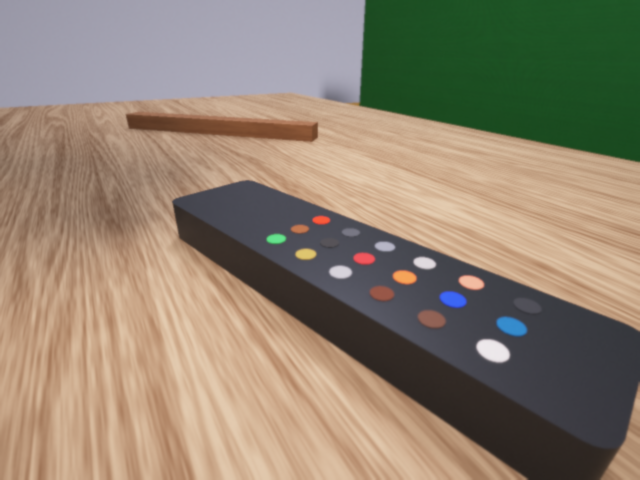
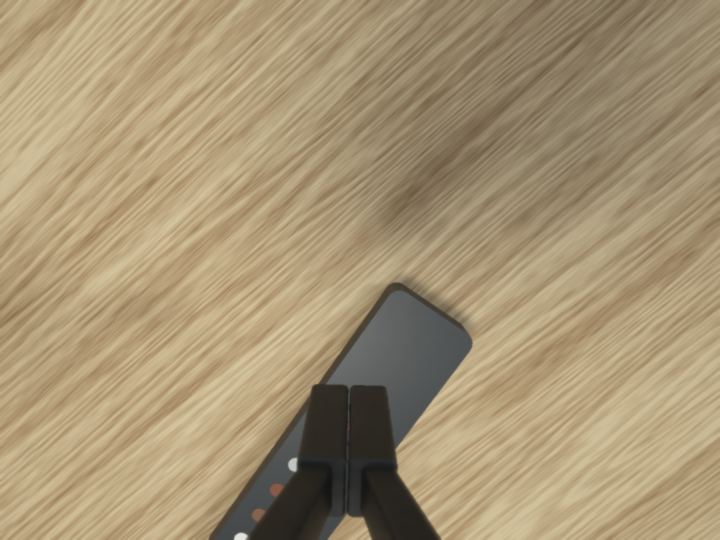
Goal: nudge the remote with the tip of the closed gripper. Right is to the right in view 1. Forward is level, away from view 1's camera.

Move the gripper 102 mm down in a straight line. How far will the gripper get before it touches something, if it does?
All the way
